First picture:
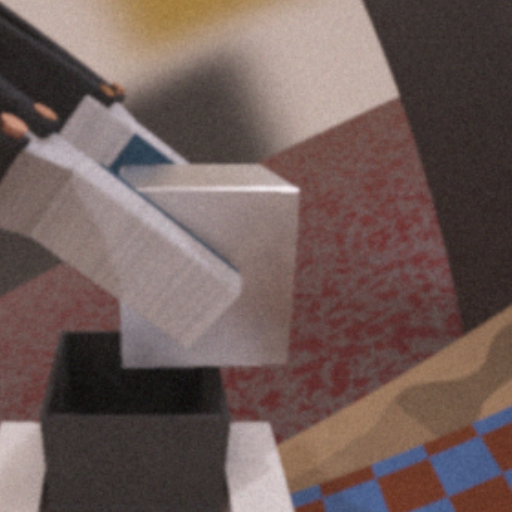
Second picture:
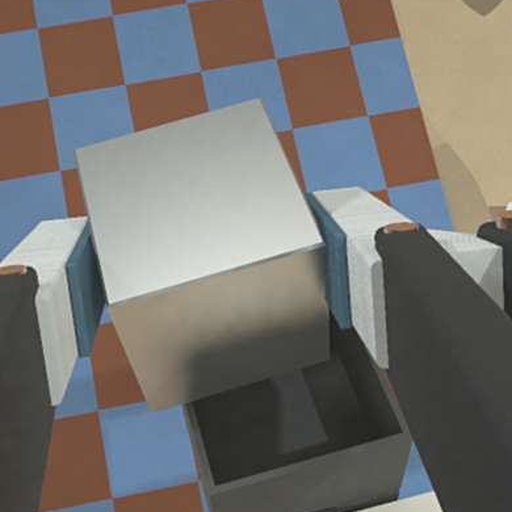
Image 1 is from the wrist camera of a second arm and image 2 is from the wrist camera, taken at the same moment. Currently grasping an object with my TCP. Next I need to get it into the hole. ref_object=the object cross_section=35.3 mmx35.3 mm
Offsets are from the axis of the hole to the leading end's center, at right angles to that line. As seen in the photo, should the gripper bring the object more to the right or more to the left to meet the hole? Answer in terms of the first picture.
It should bring it more to the left.

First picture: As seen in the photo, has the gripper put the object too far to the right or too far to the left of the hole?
It has put it too far to the right.

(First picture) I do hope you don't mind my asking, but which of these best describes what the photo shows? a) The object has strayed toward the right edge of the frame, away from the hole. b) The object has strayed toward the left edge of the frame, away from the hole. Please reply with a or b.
a

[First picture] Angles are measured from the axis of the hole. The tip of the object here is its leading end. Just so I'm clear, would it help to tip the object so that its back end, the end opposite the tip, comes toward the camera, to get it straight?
Yes

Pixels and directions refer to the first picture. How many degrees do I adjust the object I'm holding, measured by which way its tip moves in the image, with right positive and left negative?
-2°

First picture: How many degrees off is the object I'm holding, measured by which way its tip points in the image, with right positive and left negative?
2°

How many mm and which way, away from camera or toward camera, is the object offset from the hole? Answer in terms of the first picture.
9 mm away from the camera.

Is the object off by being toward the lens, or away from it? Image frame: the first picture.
Away from the lens, 9 mm.

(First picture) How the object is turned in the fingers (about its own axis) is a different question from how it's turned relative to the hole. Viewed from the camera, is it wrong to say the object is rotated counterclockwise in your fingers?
No

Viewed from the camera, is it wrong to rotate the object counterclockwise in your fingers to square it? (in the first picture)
Yes

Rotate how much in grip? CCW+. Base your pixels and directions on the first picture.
-9°
